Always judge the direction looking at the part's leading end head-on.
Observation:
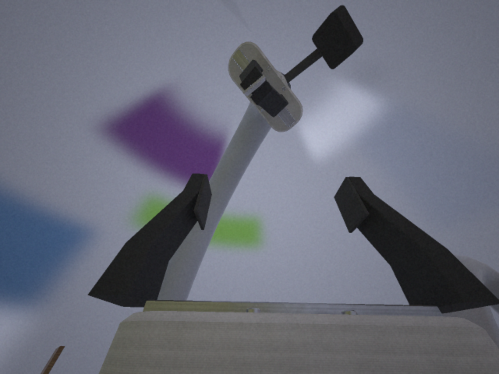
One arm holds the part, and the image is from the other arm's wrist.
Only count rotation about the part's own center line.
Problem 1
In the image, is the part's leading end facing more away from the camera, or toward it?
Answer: toward

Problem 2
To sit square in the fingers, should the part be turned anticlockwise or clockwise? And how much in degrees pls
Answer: anticlockwise, 8°

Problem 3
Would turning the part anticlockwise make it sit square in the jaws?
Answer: yes
